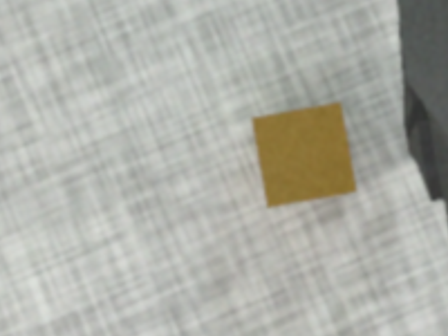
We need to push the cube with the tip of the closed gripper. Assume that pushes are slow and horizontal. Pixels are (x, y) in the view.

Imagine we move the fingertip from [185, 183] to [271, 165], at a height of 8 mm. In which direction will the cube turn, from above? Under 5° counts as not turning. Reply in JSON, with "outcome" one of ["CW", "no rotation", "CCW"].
{"outcome": "no rotation"}
